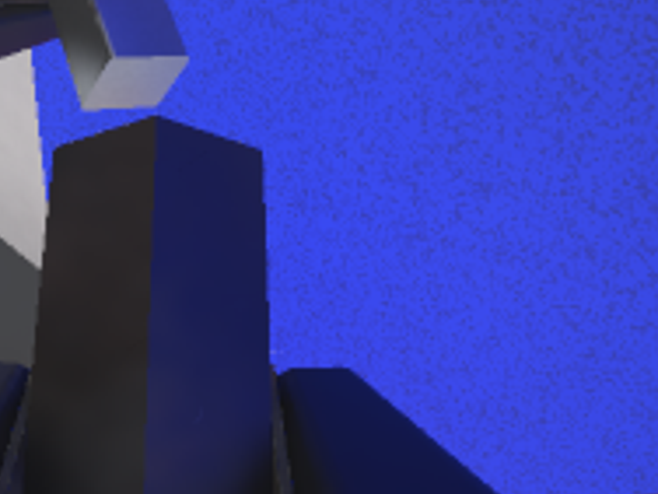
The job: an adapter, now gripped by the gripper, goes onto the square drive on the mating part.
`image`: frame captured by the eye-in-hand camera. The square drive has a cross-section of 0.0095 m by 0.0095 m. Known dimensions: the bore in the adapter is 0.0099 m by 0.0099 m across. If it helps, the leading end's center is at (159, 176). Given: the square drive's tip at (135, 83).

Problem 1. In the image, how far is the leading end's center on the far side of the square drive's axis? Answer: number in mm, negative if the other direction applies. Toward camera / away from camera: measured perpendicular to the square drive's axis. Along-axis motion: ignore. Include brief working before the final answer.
Leading end at (159, 176), square drive at (135, 83)
Gap along the axis ≈ 11.6 mm
Pushed straight on, it lands at (125, 81)
Its miss has a component of 5.9 px nearer to the camera
Scale that way ≈ 4.72 px/mm
Offset = 5.9 / 4.72 = 1.3 mm
Answer: -1.3
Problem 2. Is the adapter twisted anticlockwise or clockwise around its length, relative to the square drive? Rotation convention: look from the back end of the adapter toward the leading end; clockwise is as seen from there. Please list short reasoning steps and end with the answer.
Across its leading end, its midline runs from (72, 200) to (256, 149)
Matched to the square drive, that would run from (120, 220) to (206, 123)
So it's rolled about 35° clockwise
Answer: Clockwise
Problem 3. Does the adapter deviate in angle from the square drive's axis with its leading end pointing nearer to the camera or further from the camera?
Further
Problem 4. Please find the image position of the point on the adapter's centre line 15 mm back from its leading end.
(154, 319)
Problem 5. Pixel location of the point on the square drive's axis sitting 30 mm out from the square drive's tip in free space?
(232, 349)
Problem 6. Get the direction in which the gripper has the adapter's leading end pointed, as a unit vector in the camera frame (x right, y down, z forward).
[0.02, -0.84, 0.54]
